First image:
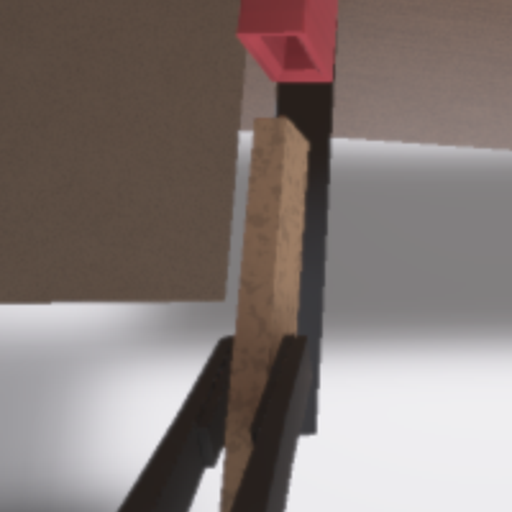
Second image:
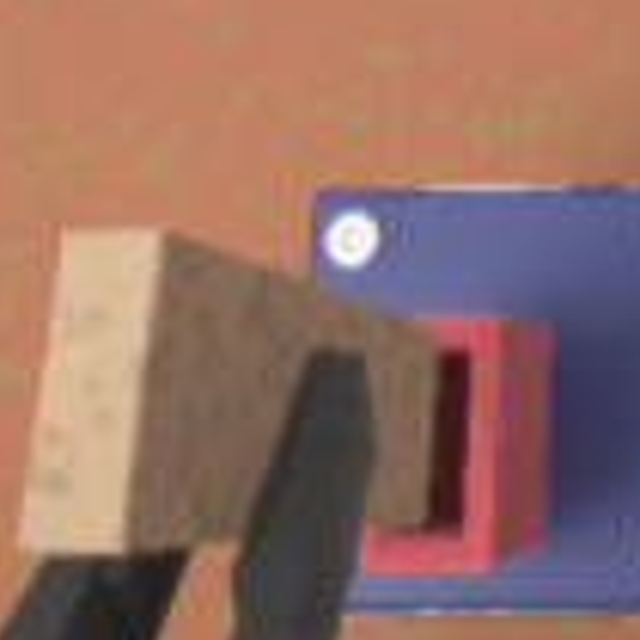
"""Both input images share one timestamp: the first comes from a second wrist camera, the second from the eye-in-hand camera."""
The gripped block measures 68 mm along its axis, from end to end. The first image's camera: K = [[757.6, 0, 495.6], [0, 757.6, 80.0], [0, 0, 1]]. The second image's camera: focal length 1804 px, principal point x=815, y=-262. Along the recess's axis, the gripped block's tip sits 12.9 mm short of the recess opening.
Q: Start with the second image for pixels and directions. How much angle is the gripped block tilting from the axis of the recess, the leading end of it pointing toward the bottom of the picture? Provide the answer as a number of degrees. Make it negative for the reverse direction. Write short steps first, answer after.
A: Leading end at x=401, y=424
50 mm back along its center line: x=207, y=400
If it were straight, that would be at x=213, y=434
The difference has a component of 34.3 px toward the top of the picture
At about 18.02 px/mm, that's 34.3 / 18.02 = 1.9 mm
Its rear end leans asin(1.9 / 50) = 2° that way, so its leading end points toward the bottom of the picture
Answer: 2

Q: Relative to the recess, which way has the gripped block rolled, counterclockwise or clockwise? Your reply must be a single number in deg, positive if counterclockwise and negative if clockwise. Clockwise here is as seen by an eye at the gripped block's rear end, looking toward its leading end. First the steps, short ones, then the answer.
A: Across its leading end, its midline runs from x=393, y=524 to x=409, y=329
Matched to the recess, that would run from x=395, y=524 to x=408, y=329
So it's rolled about 1° clockwise
Answer: -1

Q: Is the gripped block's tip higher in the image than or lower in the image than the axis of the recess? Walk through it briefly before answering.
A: Leading end at x=401, y=424, recess at x=431, y=441
Gap along the axis ≈ 12.9 mm
Pushed straight in, it lands at x=433, y=423
Its miss has a component of 18.2 px toward the top of the picture
Scale that way ≈ 11.7 px/mm
Offset = 18.2 / 11.7 = 1.6 mm
Answer: higher

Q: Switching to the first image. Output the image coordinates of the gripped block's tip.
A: x=282, y=129

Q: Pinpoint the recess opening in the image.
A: x=287, y=59

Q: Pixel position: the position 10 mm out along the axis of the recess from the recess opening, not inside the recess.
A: x=282, y=111

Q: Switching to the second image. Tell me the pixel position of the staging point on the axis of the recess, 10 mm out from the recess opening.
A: x=407, y=443

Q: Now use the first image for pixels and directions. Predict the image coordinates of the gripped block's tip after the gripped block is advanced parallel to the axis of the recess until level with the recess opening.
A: x=289, y=62

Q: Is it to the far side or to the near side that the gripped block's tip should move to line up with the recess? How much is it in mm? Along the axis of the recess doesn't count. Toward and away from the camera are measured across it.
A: 1.5 mm to the near side

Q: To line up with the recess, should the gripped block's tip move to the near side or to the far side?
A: near side
